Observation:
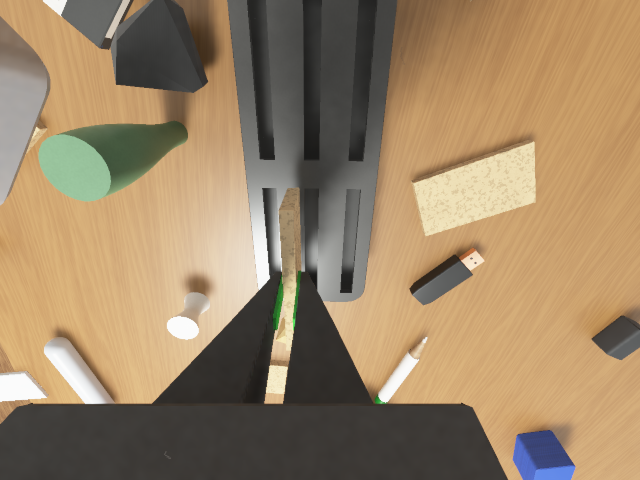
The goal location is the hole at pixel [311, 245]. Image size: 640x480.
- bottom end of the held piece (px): (295, 249)
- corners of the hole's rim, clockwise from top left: (304, 188), (318, 188), (317, 292), (305, 292)
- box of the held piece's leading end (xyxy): [287, 187, 302, 302]
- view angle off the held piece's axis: 25.2 degrees
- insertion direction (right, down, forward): [0.00, -0.48, 0.88]
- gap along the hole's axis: 14 mm
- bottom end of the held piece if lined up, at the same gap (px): (310, 258)
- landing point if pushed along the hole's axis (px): (297, 237)
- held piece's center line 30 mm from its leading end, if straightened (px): (291, 282)
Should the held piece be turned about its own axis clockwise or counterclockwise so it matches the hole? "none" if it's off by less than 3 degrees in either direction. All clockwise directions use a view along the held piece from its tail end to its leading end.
none
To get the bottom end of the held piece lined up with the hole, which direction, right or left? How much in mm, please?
right, 9 mm
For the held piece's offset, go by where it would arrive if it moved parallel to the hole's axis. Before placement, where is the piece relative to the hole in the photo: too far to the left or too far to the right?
It's too far to the left.
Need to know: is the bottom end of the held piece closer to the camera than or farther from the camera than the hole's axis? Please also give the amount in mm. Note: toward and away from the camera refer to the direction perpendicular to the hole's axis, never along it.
closer, 4 mm
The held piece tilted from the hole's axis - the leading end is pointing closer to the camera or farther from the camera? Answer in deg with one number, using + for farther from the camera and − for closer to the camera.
5.6
